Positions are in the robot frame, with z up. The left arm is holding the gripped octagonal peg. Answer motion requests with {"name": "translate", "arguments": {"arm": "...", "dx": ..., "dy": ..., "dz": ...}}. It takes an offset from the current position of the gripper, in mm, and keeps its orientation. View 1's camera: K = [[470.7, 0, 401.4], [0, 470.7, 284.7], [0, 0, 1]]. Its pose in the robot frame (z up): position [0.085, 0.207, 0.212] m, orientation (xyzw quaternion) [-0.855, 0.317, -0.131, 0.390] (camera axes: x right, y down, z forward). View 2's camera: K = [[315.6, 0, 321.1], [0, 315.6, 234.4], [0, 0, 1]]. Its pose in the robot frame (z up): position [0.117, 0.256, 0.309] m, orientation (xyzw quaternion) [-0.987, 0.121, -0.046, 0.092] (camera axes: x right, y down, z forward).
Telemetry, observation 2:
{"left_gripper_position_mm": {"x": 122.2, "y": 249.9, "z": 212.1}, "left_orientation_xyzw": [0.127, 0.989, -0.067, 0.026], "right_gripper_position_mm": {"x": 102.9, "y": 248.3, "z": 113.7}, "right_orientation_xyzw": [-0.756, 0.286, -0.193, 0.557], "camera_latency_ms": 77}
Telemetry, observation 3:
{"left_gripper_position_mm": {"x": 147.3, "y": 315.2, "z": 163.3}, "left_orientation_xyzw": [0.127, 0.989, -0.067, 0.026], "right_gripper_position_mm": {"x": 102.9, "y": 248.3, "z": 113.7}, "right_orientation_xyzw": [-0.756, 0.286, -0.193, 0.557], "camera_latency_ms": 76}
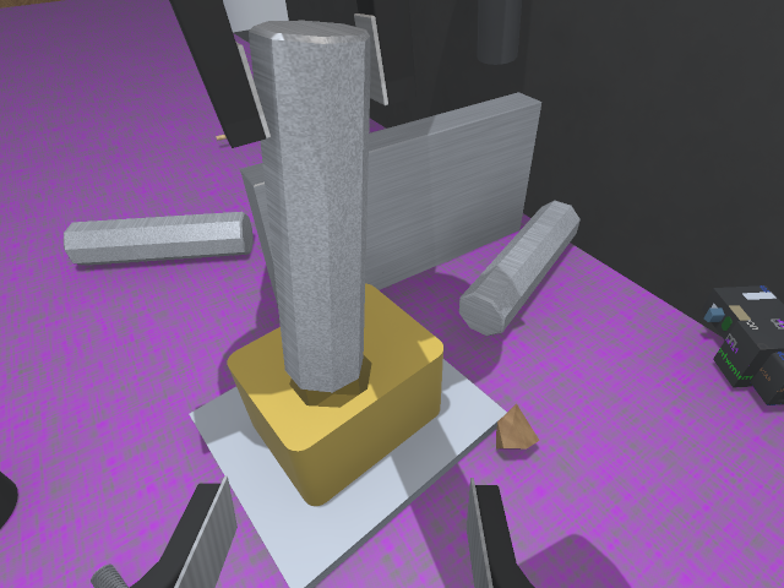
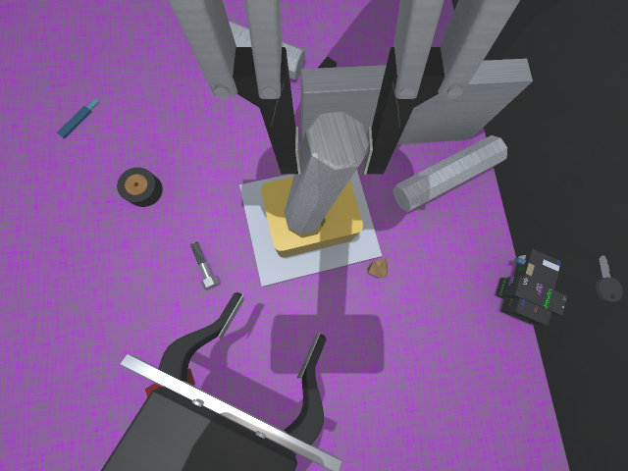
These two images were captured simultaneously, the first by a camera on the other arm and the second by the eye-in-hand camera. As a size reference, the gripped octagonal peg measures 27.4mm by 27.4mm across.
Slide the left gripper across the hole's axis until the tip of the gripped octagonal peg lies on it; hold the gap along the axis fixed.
{"name": "translate", "arguments": {"arm": "left", "dx": 2.0, "dy": 0.4, "dz": 0.0}}

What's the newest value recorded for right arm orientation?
[-0.756, 0.286, -0.193, 0.557]
